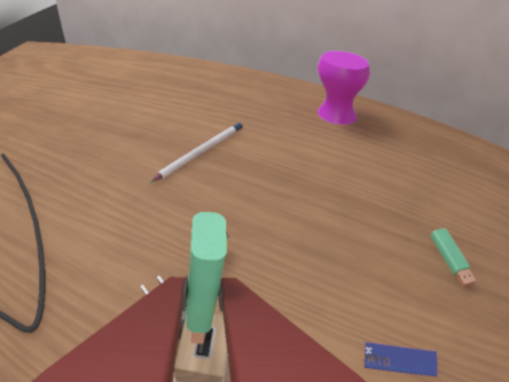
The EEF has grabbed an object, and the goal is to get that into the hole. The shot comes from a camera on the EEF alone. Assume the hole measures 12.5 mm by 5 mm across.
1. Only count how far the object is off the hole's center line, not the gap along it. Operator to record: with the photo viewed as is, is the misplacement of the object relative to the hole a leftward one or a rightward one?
Leftward

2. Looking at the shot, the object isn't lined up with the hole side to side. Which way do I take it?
Right

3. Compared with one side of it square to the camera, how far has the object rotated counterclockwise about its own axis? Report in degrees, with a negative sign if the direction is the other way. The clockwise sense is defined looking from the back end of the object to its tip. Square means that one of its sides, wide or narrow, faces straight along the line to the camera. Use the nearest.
5.2

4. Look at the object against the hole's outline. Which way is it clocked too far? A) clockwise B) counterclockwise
B

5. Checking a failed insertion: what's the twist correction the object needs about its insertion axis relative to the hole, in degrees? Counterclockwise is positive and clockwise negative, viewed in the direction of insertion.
-8.9°

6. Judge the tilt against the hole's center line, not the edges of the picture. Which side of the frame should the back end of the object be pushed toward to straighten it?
Left

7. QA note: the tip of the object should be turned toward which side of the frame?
Right

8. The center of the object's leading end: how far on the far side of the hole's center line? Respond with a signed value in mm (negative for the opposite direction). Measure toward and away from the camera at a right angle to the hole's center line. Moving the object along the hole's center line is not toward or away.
1

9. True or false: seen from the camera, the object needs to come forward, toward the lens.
True

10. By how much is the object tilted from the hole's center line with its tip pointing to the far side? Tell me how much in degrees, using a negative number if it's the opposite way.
0.5

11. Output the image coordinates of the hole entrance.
(204, 341)

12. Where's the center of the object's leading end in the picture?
(197, 328)

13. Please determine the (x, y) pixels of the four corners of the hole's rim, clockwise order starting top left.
(201, 326), (213, 328), (208, 357), (195, 354)

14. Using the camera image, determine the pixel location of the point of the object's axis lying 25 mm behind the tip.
(201, 292)

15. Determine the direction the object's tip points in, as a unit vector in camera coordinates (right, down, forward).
[-0.09, 0.64, 0.76]

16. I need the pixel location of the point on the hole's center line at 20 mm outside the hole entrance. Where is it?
(206, 316)

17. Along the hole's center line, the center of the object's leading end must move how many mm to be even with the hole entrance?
9 mm

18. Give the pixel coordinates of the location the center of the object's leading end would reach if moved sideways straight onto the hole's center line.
(205, 331)

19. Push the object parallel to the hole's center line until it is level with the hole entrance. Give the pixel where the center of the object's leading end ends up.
(196, 339)

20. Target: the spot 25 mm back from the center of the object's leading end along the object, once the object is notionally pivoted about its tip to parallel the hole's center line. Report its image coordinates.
(198, 291)
